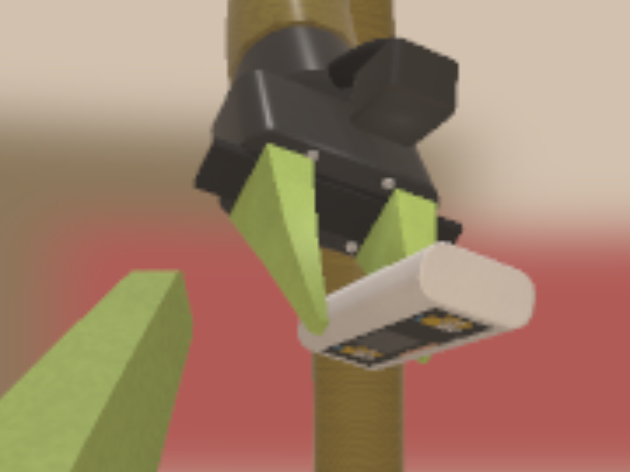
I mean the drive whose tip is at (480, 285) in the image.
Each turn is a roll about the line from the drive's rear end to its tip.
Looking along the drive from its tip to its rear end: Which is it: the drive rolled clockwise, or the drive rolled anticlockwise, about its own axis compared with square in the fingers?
clockwise

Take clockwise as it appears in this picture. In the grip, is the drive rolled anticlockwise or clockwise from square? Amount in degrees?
4 degrees clockwise

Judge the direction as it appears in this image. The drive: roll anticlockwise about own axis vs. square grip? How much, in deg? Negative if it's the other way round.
-4

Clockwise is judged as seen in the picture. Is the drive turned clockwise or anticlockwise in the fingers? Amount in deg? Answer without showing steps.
4 degrees clockwise
